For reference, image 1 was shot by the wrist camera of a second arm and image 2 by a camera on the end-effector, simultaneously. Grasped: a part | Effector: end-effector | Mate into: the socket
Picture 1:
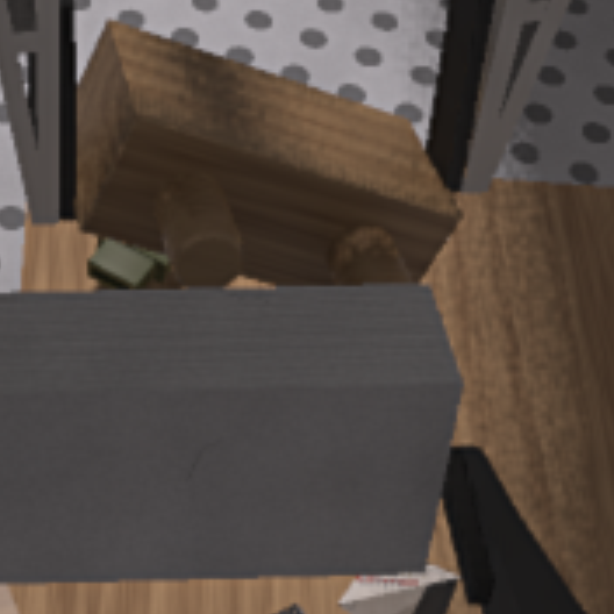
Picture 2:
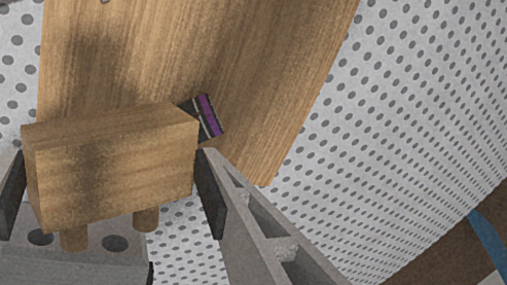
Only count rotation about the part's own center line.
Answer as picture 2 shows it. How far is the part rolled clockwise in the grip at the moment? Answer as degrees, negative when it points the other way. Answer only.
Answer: -23.0
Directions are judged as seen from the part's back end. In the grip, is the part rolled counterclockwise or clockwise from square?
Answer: Counterclockwise
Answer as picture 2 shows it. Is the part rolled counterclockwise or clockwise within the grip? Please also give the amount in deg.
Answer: 23.0 degrees counterclockwise
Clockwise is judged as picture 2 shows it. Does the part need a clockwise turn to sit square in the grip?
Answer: Yes
